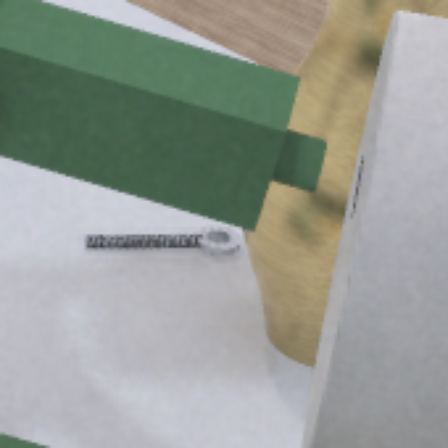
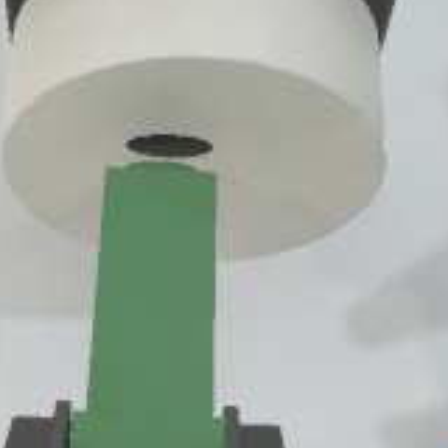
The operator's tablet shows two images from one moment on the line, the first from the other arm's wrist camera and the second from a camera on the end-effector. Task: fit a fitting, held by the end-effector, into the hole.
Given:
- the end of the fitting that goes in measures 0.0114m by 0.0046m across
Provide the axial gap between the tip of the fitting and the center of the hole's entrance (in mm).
5
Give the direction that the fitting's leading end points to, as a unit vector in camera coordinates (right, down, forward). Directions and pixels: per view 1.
[0.96, 0.29, -0.02]
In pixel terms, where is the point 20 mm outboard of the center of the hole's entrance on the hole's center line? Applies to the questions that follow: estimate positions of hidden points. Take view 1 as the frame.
x=201, y=157
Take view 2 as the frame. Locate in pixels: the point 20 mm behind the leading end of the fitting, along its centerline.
x=156, y=283
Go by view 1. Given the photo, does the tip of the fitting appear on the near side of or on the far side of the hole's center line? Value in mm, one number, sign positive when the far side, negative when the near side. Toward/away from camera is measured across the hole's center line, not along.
0
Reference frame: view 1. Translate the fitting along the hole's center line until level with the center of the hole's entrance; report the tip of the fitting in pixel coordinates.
x=360, y=173
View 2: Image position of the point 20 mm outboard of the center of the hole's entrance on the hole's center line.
x=165, y=264
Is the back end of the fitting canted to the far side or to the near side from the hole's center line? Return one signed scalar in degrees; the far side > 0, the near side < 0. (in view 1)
-3
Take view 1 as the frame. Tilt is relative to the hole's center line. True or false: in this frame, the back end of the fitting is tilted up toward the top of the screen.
True
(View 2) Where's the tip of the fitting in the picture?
x=161, y=170
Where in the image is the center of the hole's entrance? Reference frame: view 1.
x=357, y=186
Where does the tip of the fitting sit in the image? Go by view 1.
x=320, y=166
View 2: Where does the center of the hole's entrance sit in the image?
x=169, y=146
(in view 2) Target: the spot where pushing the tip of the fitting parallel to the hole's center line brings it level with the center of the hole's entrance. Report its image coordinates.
x=162, y=141
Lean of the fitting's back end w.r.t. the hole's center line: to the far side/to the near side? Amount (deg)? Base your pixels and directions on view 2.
7° to the near side
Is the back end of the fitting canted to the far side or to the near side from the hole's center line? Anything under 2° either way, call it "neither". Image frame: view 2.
Near side
